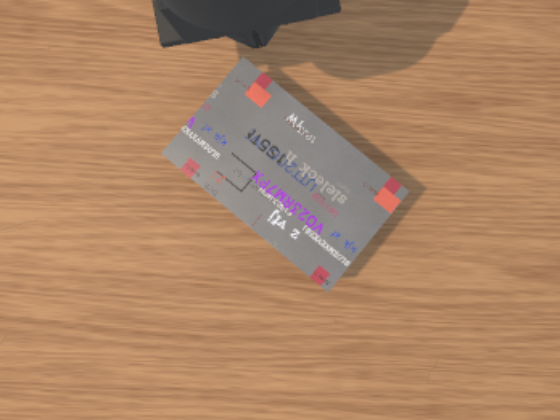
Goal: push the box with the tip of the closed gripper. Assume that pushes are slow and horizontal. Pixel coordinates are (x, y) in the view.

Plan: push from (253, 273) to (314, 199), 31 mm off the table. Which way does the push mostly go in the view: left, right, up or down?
up

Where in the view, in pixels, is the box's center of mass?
(286, 174)

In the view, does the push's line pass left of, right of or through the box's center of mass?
Right of it

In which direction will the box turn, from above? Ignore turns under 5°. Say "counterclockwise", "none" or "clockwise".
counterclockwise
